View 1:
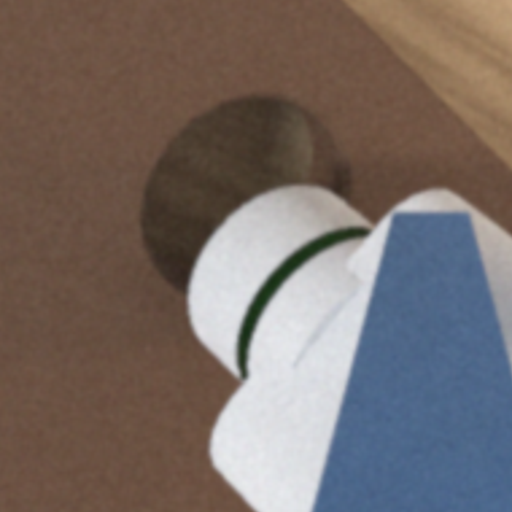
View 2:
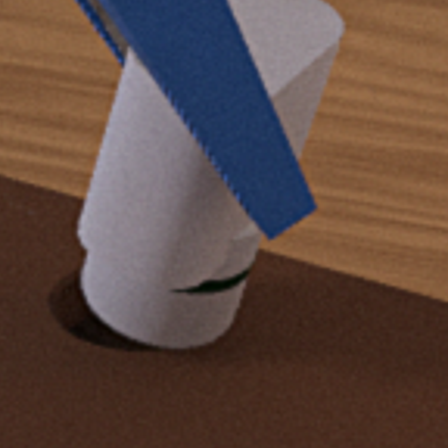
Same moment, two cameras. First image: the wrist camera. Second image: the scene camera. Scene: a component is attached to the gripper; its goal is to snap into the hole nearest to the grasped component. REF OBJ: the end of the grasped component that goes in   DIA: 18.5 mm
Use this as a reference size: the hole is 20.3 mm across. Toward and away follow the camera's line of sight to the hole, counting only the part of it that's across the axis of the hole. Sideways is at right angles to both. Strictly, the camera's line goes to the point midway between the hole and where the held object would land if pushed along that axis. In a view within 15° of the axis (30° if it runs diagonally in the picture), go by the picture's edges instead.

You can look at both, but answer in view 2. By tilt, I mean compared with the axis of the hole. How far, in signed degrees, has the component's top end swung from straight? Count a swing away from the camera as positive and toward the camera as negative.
-5°
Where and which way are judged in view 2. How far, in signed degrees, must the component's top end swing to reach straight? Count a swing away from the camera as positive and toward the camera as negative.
+5°
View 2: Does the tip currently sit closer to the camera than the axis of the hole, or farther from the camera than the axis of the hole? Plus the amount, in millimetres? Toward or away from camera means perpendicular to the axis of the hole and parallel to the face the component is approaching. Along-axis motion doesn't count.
Closer, 5.1 mm
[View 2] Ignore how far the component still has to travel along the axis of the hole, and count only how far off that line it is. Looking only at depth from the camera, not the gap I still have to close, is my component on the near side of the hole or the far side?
It's on the near side.
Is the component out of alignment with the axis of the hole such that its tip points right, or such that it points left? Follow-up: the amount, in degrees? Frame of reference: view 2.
Left, 13°
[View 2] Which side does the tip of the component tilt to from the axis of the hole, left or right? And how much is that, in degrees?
Left, 13°
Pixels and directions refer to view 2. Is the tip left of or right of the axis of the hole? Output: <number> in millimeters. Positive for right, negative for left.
2.1
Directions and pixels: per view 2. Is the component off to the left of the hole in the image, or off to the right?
It's off to the right.
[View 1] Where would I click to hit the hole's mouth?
[249, 200]
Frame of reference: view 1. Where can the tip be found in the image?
[268, 267]
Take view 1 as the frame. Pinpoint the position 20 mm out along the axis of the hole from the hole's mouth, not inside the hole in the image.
[345, 291]
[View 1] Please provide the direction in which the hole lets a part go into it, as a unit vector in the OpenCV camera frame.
[-0.49, -0.38, 0.78]
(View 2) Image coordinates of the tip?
[156, 299]
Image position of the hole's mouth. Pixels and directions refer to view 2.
[138, 303]
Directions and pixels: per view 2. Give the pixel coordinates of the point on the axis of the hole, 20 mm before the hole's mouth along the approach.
[142, 155]
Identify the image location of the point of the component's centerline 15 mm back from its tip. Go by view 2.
[189, 197]
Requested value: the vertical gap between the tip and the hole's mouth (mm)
3.6 mm
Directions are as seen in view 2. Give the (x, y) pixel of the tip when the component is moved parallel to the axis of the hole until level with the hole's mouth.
[155, 325]
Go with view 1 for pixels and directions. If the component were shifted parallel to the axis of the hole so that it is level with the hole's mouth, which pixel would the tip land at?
[253, 251]
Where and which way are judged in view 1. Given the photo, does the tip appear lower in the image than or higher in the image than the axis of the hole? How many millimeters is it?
Lower, 3.2 mm
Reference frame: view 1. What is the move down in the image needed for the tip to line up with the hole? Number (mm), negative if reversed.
-3.2
